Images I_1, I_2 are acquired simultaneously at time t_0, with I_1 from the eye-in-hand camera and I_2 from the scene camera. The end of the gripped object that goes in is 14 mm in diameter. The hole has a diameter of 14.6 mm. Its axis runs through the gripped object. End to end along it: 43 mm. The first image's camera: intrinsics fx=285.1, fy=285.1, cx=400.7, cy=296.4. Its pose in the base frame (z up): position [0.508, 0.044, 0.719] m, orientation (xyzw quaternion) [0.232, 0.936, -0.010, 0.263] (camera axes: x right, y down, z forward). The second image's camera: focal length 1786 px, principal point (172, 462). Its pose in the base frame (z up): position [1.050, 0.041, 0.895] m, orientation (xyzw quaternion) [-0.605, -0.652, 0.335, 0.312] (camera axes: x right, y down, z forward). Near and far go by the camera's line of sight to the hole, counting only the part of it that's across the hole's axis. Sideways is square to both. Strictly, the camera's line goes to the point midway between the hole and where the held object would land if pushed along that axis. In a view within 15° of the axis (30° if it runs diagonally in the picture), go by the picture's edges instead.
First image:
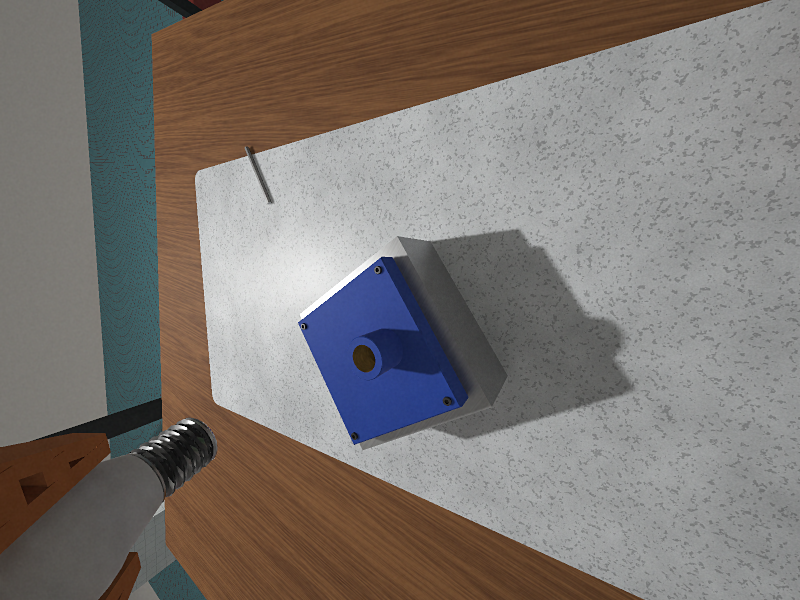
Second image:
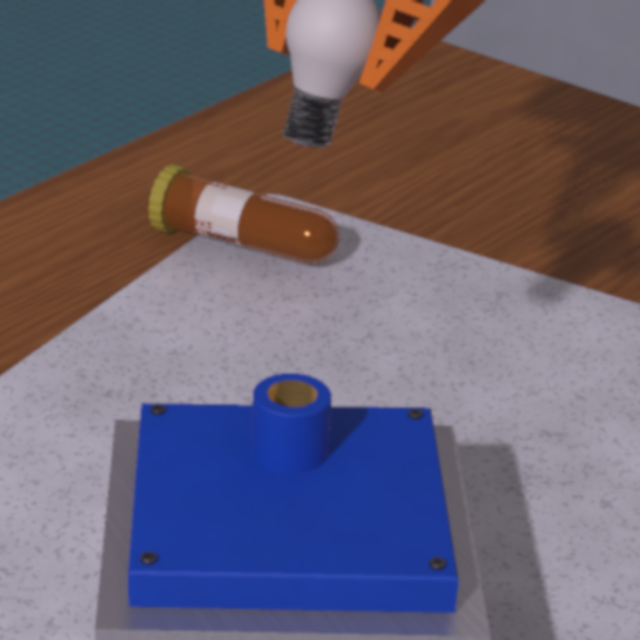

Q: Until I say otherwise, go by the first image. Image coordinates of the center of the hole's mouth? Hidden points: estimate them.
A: (363, 358)

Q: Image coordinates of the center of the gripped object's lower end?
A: (198, 439)

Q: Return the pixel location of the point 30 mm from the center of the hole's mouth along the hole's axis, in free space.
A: (320, 379)

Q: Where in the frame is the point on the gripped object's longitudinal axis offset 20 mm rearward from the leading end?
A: (106, 506)

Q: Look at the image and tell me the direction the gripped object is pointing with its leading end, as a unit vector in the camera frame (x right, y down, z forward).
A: [0.27, -0.21, 0.94]

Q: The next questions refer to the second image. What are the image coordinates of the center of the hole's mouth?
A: (292, 393)

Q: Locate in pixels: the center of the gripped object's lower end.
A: (306, 139)

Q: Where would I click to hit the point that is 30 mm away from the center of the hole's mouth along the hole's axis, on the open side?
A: (296, 305)

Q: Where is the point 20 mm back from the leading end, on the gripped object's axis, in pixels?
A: (325, 68)

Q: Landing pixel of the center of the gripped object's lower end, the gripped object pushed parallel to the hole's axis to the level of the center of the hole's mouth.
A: (294, 383)

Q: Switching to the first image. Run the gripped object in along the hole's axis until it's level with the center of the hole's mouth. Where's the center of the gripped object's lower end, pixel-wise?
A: (371, 356)

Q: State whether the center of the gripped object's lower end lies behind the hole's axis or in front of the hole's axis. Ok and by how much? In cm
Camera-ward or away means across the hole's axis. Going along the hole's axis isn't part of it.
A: in front, 0.5 cm

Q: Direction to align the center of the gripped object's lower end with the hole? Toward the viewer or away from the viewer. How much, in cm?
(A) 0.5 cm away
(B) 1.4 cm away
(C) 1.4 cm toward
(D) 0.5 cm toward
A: A

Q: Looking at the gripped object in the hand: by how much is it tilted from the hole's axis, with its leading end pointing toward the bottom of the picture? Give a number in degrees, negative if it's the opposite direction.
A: -11.9

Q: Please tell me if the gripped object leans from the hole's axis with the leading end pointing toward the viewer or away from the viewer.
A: away

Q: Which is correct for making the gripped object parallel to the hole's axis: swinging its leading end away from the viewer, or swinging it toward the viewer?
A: toward
